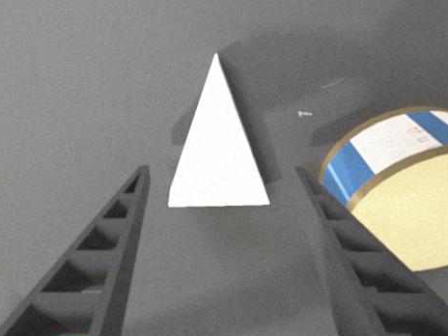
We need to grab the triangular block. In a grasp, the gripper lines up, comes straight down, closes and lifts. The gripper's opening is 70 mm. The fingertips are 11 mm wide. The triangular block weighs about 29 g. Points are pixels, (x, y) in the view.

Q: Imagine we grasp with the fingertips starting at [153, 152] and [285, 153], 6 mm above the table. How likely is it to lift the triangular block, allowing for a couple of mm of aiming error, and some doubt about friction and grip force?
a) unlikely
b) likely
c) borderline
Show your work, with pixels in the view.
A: Way in: clear.
The fingers overlap it by 8 mm from their tips.
Width at the pads: 39 mm
Once gripped, the pads press on it about 20° from head-on.
Weight: about 29 g
Center of mass: [217, 158], 3 mm horizontally from the middle of where it's gripped
The pads can hold that.
Answer: b
